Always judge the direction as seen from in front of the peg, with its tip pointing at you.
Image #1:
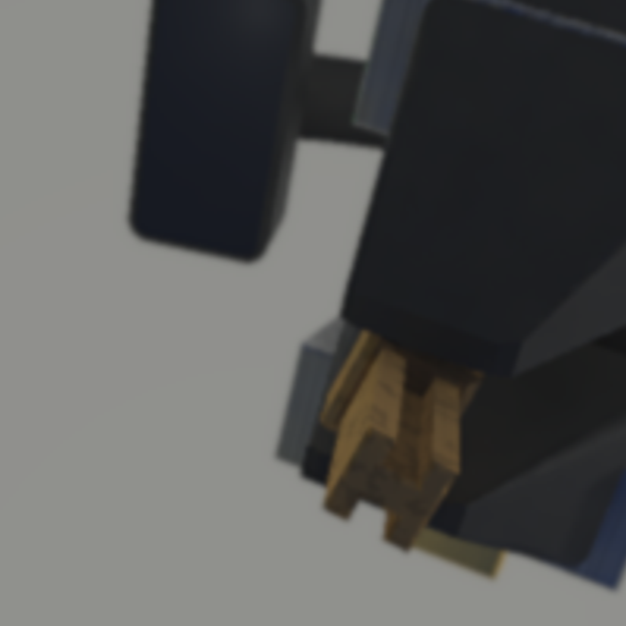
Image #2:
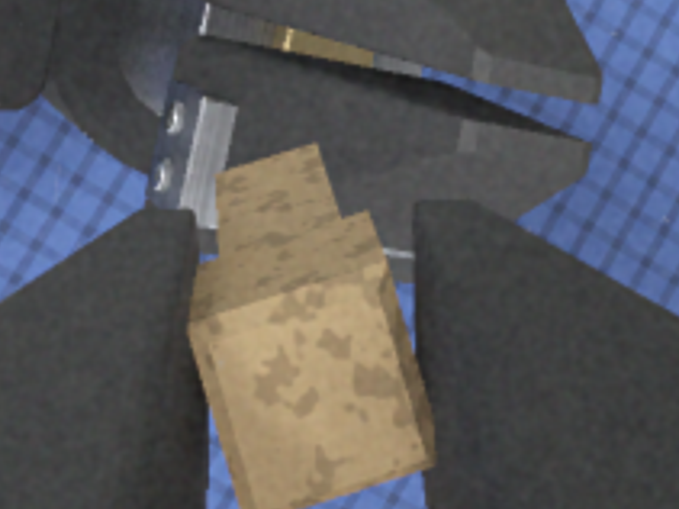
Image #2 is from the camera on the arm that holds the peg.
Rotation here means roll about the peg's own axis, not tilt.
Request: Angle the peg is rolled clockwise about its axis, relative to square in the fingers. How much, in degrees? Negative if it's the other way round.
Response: 14
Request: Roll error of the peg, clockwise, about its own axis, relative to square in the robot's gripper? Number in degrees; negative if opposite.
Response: 14
